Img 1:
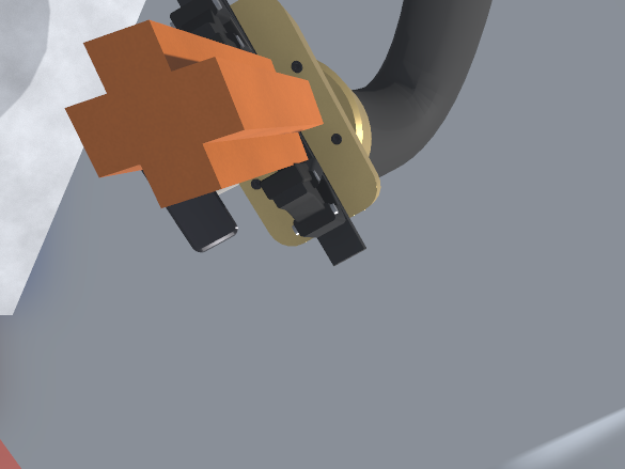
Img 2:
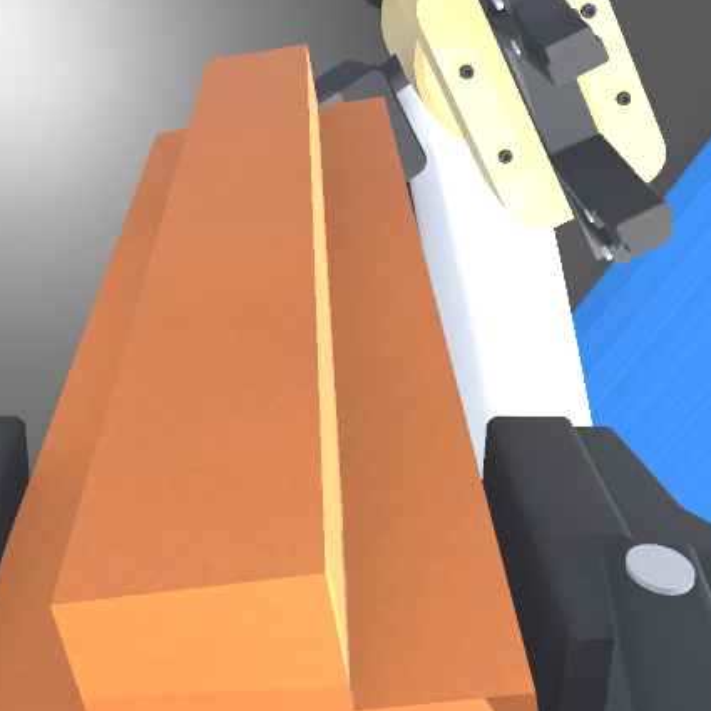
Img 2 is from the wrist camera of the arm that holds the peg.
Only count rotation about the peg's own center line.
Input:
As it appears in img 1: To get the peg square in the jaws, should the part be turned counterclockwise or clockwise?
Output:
counterclockwise
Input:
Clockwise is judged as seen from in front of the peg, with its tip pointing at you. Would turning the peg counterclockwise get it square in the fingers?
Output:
yes
